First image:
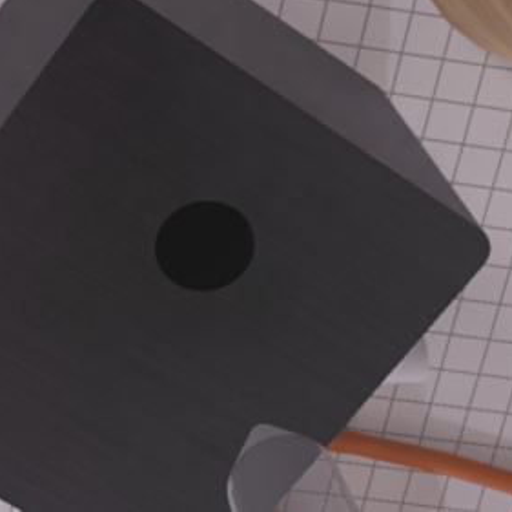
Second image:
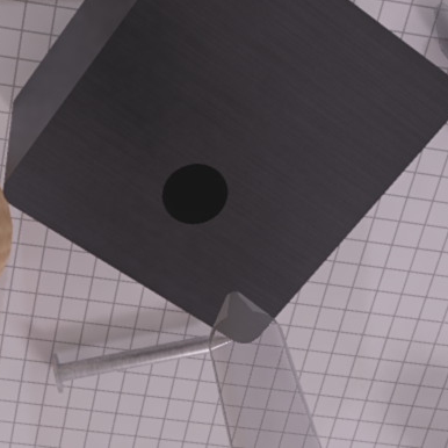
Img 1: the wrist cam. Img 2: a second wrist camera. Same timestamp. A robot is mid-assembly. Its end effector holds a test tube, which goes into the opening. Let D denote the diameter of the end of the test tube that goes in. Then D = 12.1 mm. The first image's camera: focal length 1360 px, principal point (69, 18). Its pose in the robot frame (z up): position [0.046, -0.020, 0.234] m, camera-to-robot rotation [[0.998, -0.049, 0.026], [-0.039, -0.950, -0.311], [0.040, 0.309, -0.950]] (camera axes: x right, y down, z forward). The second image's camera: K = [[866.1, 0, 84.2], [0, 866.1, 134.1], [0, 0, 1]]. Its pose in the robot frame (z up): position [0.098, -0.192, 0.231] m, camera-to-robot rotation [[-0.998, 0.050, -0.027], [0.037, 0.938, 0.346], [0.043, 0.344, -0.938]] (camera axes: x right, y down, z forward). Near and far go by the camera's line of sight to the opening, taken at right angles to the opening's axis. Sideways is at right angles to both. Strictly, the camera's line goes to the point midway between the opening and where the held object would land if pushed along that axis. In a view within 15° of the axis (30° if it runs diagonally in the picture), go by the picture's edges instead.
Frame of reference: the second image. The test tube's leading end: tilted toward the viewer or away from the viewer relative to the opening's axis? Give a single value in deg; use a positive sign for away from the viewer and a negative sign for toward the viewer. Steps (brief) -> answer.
Leading end at (234, 298)
30 mm back along its center line: (271, 432)
If it were straight, that would be at (278, 412)
The difference has a component of 17.7 px away from the viewer
At about 5.83 px/mm, that's 17.7 / 5.83 = 3.0 mm
Its tail end leans asin(3.0 / 30) = 6° that way, so its leading end points toward the viewer
Final answer: -6

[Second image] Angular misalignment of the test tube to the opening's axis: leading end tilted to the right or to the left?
right

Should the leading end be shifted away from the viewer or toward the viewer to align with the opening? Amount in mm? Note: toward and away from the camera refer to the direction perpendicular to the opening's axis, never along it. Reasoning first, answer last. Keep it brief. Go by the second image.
The second image: leading end at (234, 298), opening at (195, 194)
The first image: leading end at (263, 436), opening at (204, 246)
Let g be the gap along the axis, d the offset away from the second image's camera, and s the offset to the right in the second image
s ≈ -0.3 mm
In the second image it looks 19.0 mm out along the axis: 0.44 g + 0.9 d = 19.0
In the first image it looks 22.1 mm out along the axis: 0.48 g - 0.87 d + 0.09 s = 22.1
Solving: g = 44.7 mm, d = -0.8 mm
Final answer: away, 0.8 mm

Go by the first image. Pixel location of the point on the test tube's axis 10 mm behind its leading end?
(282, 482)

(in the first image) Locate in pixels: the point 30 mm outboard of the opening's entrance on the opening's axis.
(237, 360)

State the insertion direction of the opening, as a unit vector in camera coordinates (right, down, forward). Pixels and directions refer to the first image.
[-0.04, -0.31, 0.95]

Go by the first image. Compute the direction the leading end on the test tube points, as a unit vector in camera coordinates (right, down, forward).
[-0.07, -0.19, 0.98]

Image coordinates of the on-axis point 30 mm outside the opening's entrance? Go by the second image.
(221, 259)

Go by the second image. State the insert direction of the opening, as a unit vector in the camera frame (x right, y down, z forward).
[-0.04, -0.34, 0.94]

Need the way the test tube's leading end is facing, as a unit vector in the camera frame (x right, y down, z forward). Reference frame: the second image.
[-0.02, -0.45, 0.89]

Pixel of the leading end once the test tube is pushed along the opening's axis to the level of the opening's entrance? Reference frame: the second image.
(192, 192)

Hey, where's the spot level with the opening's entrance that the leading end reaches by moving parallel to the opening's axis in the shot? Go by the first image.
(208, 249)

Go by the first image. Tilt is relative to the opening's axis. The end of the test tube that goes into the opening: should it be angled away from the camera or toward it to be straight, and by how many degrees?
Toward the camera, 6°
